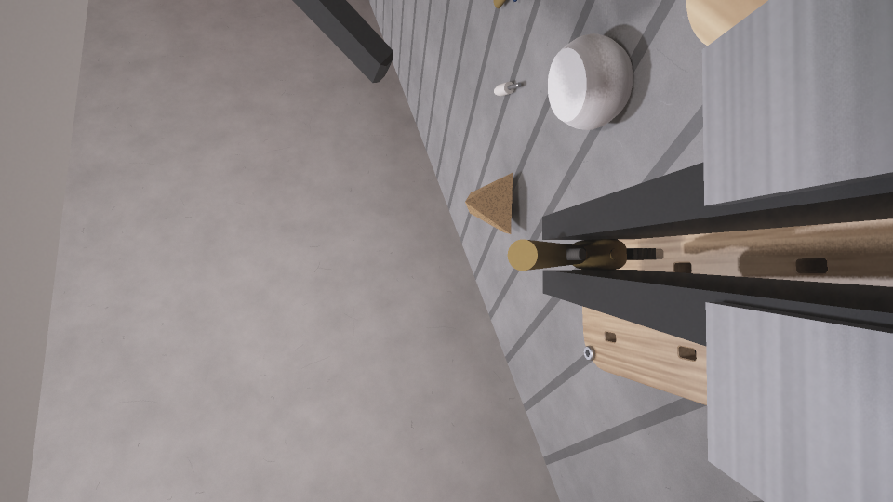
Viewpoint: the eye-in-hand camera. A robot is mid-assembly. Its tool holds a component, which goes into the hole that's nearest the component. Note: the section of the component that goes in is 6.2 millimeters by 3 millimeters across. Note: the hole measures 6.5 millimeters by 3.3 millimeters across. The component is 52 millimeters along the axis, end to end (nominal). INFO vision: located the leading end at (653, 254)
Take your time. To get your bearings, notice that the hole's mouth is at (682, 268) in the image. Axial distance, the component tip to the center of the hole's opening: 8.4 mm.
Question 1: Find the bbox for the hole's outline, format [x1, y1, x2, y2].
[673, 262, 691, 274]

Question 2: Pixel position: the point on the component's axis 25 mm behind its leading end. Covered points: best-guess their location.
(598, 254)

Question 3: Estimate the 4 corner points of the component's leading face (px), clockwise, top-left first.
(643, 249), (664, 248), (664, 259), (644, 259)

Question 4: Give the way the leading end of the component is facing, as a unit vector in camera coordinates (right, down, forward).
[0.83, 0.00, 0.56]

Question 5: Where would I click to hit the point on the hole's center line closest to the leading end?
(657, 269)

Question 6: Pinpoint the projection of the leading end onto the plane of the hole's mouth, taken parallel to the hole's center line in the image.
(677, 253)

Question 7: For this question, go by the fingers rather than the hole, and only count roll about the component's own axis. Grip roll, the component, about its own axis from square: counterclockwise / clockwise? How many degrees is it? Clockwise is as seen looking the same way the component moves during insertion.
Counterclockwise, 1°

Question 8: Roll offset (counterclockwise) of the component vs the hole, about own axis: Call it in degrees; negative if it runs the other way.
-1

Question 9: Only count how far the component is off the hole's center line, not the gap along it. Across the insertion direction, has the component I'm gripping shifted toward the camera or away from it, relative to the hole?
It has shifted away from the camera.

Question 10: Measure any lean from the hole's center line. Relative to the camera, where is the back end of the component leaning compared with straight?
Toward the camera
